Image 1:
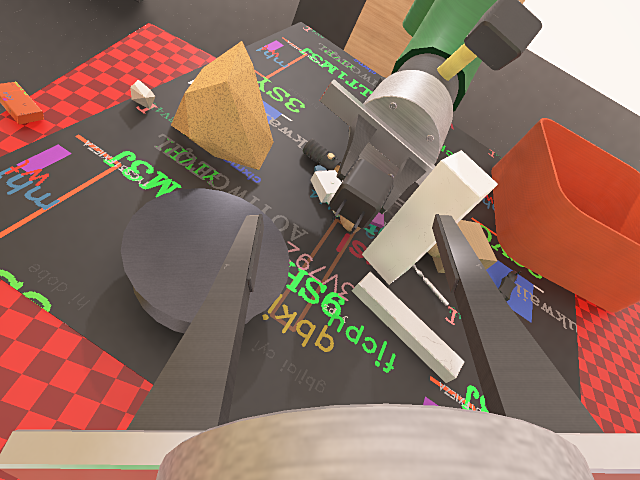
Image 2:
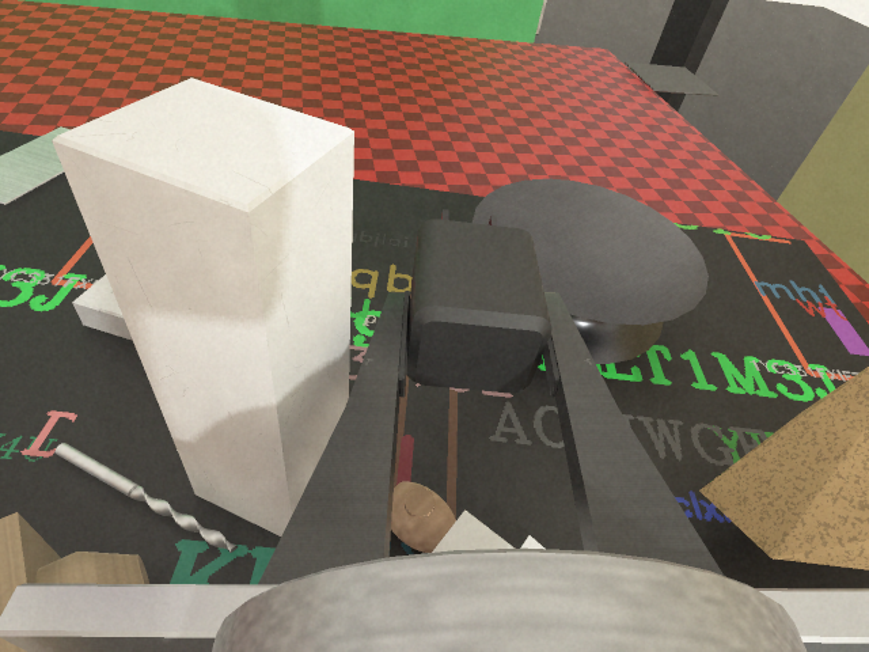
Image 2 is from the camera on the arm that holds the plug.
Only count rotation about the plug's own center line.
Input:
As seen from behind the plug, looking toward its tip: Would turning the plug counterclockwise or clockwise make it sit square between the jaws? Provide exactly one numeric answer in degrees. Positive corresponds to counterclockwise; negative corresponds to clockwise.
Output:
8
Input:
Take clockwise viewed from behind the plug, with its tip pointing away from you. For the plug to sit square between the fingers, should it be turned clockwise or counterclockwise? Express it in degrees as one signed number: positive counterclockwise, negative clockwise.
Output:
8
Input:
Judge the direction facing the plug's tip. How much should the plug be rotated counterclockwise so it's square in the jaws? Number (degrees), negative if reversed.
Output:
-8
